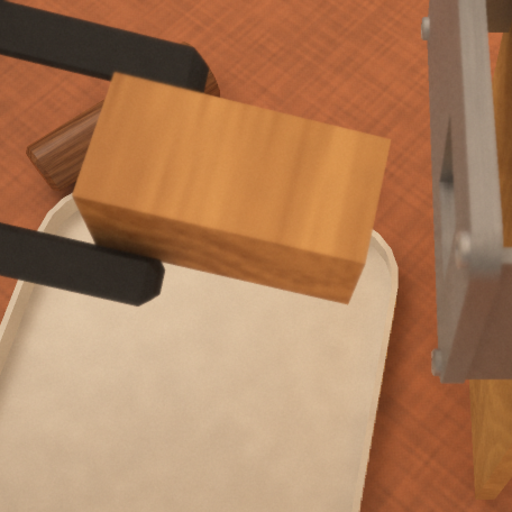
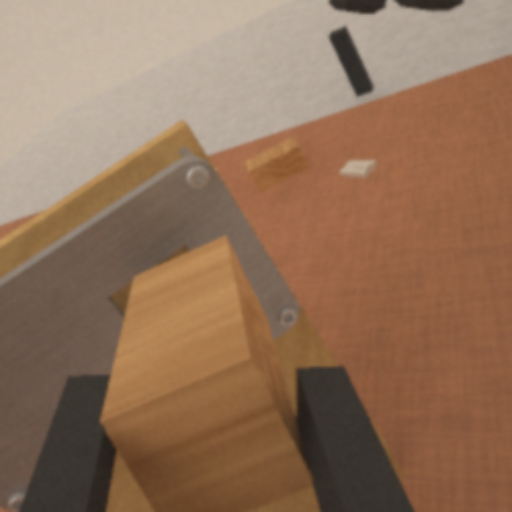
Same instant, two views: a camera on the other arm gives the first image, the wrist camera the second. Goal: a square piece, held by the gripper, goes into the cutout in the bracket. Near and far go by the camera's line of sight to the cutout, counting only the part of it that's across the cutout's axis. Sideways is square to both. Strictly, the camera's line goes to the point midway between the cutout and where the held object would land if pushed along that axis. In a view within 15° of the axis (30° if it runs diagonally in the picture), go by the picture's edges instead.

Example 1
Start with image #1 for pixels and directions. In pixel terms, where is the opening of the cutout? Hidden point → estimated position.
(446, 201)

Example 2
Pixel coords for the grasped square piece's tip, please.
(368, 226)

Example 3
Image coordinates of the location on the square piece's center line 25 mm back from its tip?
(249, 198)

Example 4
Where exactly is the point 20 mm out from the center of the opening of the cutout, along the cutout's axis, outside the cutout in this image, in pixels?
(355, 201)

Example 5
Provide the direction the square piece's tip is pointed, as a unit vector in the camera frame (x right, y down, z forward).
[0.97, 0.22, 0.07]

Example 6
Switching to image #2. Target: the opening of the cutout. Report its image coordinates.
(170, 303)

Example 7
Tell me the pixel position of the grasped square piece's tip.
(201, 298)

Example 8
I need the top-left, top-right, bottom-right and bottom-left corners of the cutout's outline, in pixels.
(107, 297), (185, 244), (230, 309), (157, 360)

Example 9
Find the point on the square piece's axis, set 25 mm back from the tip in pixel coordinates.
(204, 351)

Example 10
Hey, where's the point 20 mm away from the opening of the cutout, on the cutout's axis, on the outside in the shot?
(185, 342)

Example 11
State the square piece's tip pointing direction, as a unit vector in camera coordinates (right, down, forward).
[-0.01, -0.23, 0.97]

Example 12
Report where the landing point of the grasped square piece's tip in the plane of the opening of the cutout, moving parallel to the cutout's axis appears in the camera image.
(187, 269)

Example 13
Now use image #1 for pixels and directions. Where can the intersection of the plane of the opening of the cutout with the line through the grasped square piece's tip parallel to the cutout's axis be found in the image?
(451, 226)

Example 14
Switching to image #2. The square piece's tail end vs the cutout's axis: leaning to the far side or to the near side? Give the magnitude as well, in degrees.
7 degrees to the near side

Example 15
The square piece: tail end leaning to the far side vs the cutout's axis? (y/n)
No

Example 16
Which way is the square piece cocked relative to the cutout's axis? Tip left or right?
Right

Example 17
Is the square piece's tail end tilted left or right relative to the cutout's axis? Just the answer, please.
Left

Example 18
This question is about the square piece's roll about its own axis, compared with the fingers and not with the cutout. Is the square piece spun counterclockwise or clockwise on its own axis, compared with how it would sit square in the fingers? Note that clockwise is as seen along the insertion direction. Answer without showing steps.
Counterclockwise

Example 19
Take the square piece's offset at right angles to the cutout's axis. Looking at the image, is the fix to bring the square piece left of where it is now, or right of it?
The fix is to bring it left.

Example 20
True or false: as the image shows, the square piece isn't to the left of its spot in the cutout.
True

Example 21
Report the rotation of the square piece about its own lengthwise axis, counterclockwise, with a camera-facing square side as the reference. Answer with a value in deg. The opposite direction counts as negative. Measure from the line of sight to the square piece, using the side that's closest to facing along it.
23

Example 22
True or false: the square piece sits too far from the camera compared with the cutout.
False

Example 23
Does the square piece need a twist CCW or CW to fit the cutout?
It needs a 6° twist CCW.

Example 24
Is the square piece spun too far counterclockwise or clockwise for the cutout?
Clockwise

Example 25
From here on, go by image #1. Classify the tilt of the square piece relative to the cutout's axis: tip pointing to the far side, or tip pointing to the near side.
Far side

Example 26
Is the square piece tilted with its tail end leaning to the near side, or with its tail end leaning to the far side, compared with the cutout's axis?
Near side
